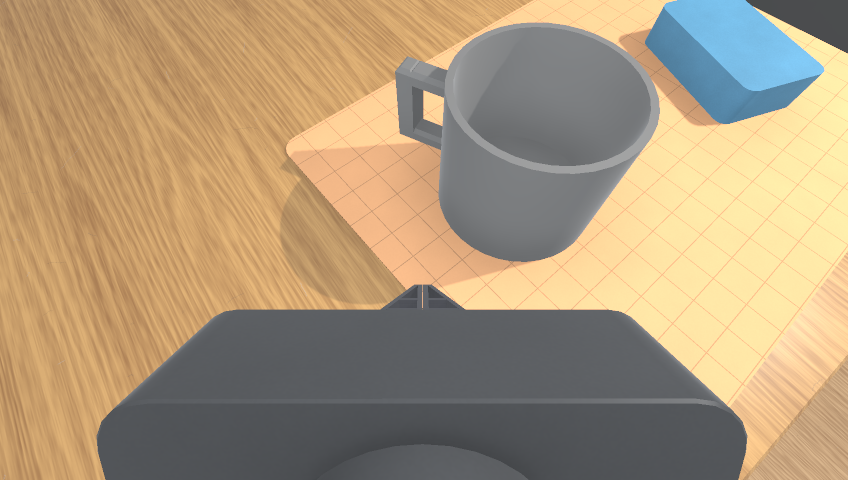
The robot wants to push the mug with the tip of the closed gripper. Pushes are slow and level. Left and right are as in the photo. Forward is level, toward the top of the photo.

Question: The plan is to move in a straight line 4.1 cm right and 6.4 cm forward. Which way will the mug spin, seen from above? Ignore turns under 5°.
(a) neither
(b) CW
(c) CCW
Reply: a
